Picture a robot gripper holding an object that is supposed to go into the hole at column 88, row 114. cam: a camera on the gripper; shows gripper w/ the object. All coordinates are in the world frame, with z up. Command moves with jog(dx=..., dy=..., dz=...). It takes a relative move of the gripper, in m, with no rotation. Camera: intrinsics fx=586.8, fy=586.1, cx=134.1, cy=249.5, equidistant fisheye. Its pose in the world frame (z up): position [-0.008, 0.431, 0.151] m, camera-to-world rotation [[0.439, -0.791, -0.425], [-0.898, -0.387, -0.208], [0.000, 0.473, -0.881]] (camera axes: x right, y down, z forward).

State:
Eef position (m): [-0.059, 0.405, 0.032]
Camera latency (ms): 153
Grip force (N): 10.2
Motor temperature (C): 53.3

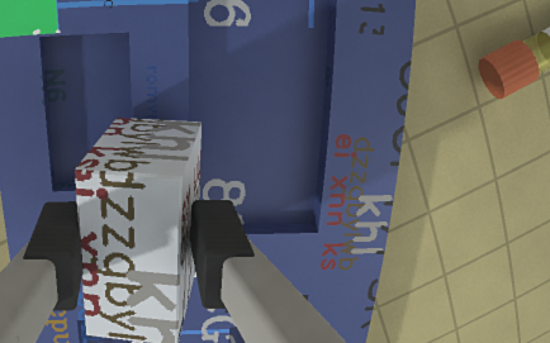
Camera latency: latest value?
153 ms

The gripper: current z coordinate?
0.032

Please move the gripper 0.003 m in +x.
jog(dx=0.003, dy=0.000, dz=0.000)
